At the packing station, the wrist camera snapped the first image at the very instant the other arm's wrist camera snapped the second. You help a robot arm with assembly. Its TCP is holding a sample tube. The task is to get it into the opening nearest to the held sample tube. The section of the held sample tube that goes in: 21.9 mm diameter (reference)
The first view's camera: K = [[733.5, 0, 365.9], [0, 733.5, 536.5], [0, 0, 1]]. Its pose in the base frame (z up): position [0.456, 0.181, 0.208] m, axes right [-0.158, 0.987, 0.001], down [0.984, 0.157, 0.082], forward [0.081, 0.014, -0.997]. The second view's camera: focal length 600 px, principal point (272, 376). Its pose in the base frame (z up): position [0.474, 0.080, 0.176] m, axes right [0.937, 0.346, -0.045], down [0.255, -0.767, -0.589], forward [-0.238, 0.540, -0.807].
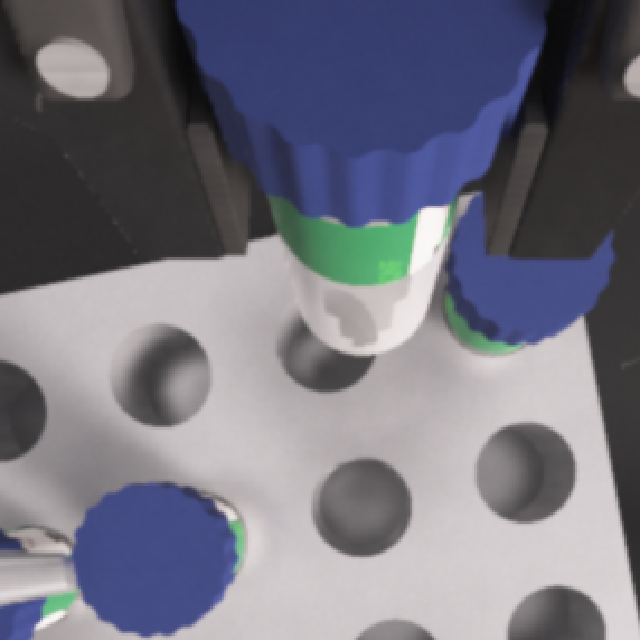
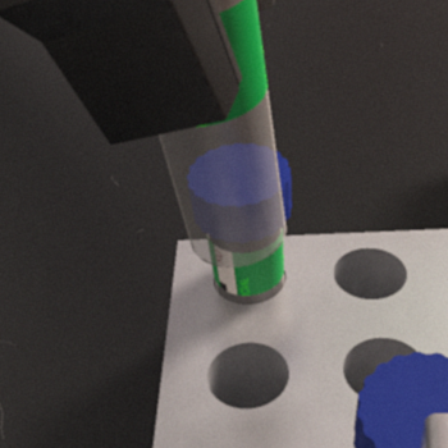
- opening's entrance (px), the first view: (326, 340)
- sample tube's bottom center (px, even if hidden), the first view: (362, 289)
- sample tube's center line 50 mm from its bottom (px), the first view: (364, 113)
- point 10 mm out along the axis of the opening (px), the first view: (323, 331)
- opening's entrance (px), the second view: (248, 374)
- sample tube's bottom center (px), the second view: (238, 237)
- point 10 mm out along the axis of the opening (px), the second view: (245, 351)
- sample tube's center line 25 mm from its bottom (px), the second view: (217, 137)
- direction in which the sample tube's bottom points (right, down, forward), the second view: [0.12, 0.60, 0.79]
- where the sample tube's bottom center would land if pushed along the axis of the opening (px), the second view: (252, 351)
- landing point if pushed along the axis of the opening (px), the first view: (363, 337)

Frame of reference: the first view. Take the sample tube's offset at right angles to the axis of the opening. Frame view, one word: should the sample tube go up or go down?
down

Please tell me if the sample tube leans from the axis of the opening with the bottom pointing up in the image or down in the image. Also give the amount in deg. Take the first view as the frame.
down, 5 deg

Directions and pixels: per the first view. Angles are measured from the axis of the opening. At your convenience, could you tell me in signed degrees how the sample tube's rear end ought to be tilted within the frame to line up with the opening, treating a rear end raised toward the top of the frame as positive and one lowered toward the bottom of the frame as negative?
-5°
